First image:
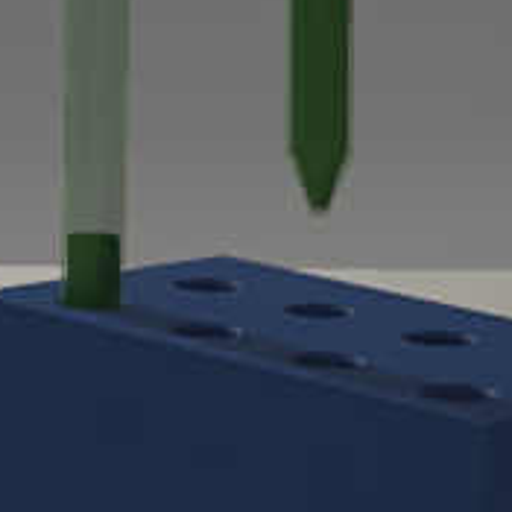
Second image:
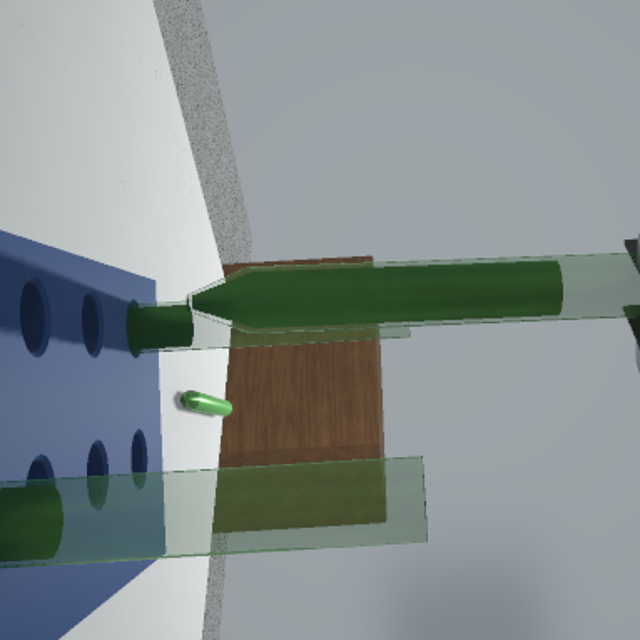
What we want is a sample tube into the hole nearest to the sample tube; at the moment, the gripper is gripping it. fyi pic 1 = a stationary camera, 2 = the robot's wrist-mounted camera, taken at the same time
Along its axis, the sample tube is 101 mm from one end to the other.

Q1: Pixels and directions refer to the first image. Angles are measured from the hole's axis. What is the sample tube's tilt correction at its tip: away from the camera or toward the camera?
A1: The tip needs 3.1° away from the camera.
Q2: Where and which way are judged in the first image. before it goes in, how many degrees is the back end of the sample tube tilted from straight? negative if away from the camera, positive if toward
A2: -3.1°
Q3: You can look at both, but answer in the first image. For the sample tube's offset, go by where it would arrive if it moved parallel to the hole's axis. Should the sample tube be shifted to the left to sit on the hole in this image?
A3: No
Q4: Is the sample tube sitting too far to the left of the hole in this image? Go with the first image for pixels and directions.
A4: Yes
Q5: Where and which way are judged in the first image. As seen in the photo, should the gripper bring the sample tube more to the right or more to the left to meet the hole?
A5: It should bring it more to the right.
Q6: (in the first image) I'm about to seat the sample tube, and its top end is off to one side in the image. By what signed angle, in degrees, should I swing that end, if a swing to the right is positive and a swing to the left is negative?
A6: 2.2°
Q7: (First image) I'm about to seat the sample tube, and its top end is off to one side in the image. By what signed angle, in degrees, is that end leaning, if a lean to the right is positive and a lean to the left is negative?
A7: -2.2°
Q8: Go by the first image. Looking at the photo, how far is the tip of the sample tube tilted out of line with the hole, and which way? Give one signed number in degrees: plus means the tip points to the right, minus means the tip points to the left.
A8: 2.2°
